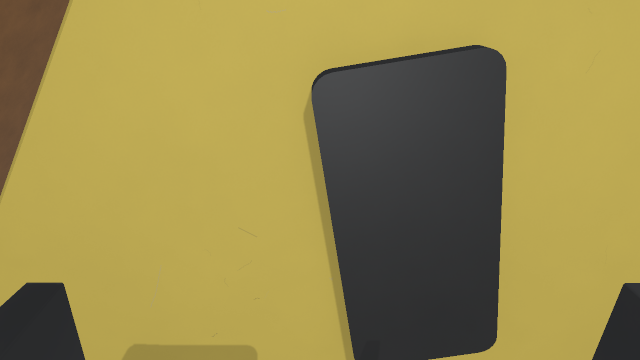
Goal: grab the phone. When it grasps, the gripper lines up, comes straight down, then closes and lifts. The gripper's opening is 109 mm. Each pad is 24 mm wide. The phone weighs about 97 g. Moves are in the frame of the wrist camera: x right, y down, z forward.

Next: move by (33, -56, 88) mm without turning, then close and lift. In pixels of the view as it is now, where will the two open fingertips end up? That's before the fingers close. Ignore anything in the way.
(282, 117) and (537, 122)

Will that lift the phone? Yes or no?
Yes
